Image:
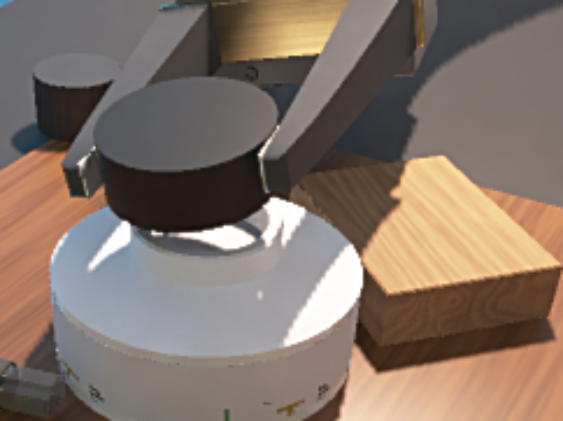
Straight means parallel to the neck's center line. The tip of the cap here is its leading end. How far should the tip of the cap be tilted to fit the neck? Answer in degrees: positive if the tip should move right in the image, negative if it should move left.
-7°
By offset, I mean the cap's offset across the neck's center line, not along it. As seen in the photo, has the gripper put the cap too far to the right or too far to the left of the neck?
It has put it too far to the left.
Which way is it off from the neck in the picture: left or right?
Left
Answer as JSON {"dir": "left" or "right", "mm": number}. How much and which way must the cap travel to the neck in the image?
{"dir": "right", "mm": 4}
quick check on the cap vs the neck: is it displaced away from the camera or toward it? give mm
toward the camera, 3 mm
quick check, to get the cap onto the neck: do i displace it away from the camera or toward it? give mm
away from the camera, 3 mm
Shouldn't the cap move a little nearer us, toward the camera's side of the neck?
No
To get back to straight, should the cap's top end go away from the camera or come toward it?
Away
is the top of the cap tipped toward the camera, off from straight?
yes
